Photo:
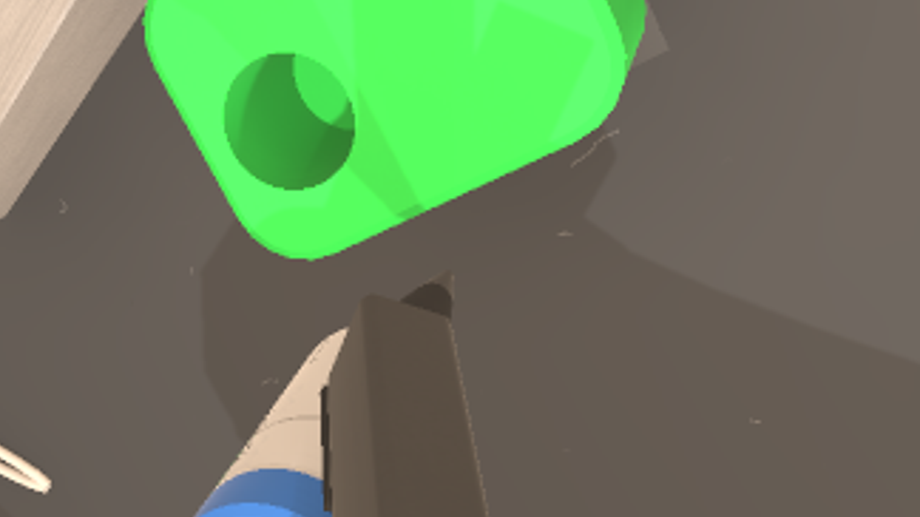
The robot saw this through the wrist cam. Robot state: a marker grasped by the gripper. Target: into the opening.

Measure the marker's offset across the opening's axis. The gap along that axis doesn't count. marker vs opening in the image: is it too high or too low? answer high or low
low
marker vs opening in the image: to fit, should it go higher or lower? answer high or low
high
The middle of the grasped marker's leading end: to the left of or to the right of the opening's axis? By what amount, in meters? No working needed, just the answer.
0.0248 m right
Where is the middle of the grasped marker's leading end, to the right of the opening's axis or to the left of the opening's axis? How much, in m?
0.0248 m right
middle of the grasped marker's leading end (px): (447, 276)
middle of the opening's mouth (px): (288, 122)
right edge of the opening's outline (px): (355, 127)
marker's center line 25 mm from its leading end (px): (410, 340)
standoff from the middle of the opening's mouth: 0.0028 m
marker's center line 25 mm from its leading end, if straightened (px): (410, 340)
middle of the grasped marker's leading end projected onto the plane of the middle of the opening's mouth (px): (450, 269)
